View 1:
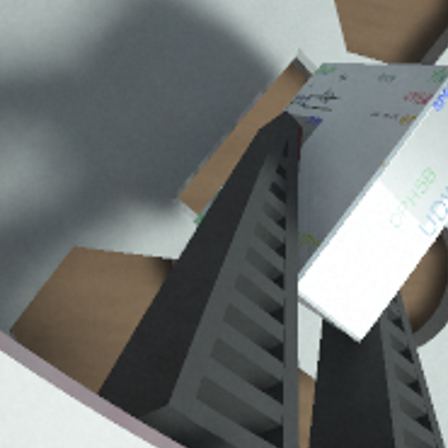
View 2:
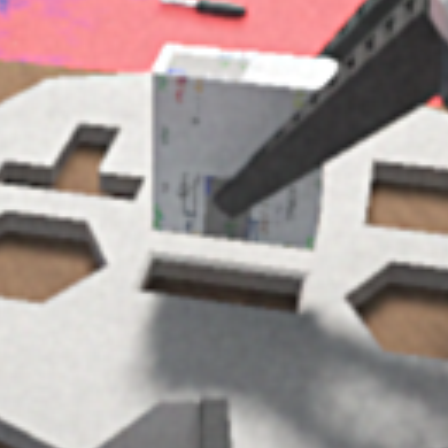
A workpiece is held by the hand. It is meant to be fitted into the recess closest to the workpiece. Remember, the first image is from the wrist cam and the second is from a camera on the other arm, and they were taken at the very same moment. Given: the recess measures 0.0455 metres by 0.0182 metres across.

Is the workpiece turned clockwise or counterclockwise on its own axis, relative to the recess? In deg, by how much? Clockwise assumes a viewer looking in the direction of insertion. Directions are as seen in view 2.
0.4 degrees counterclockwise
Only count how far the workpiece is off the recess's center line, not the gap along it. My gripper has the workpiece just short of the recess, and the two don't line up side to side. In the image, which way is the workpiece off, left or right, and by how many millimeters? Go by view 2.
Right, 3.2 mm
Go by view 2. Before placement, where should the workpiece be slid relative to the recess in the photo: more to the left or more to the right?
It should be slid more to the left.
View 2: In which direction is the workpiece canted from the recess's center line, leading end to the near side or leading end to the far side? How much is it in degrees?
0.0 degrees
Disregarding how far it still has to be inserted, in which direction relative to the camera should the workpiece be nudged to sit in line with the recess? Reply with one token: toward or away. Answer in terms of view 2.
away
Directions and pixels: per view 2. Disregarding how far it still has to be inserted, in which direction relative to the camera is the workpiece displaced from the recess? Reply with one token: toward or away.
toward
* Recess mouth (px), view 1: (265, 149)
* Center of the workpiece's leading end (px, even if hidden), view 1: (284, 164)
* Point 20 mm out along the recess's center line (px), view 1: (301, 160)
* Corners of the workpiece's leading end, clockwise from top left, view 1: (321, 67), (365, 113), (247, 263), (195, 221)
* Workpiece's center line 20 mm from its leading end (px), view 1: (328, 178)
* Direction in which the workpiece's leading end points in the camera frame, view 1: [-0.51, -0.13, 0.85]
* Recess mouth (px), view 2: (222, 280)
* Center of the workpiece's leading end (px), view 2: (236, 225)
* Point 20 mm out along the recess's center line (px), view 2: (225, 221)
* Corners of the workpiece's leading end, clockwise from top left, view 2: (165, 202), (318, 220), (312, 250), (153, 231)
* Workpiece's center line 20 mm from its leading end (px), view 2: (240, 161)
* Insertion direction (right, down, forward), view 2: [-0.02, 0.84, 0.55]
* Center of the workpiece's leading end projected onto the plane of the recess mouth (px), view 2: (233, 288)
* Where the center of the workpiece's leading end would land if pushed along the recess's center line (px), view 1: (247, 153)
